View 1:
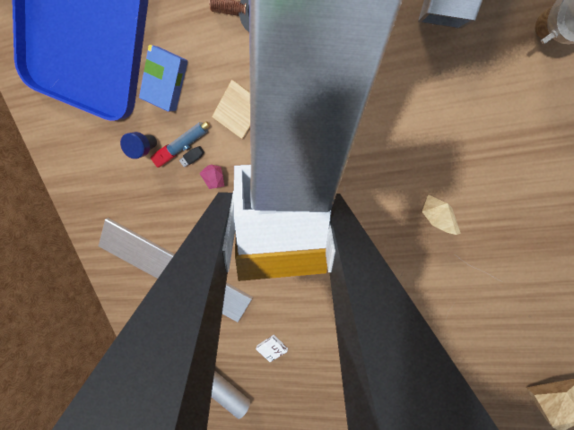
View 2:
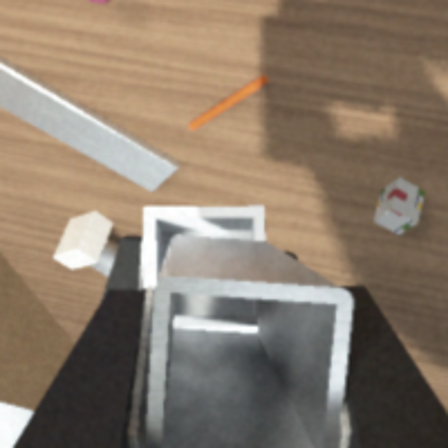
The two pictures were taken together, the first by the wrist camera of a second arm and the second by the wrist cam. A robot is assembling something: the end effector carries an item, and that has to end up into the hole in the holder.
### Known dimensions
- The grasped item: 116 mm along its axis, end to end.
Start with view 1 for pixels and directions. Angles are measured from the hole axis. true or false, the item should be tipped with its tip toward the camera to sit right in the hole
true

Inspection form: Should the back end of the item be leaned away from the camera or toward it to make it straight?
The back end should be leaned 15° away from the camera.

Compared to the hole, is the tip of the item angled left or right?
Left.

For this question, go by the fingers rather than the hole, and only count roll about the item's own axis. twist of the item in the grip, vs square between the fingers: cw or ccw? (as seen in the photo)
cw

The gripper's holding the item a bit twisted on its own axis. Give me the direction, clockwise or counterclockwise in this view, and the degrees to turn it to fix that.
Counterclockwise, 5°

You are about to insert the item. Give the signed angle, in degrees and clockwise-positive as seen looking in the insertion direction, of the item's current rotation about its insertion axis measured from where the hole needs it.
+5°

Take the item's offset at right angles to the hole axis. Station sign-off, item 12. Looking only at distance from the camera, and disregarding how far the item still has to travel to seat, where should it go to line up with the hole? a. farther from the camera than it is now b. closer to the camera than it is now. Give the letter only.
a

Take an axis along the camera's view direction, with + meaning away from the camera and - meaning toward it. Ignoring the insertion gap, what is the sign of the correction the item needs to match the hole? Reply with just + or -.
+

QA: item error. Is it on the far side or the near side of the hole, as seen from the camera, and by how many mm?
Near side, 7 mm

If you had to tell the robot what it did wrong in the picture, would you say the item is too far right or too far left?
I'd say it's too far right.

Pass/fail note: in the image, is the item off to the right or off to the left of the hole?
Off to the right
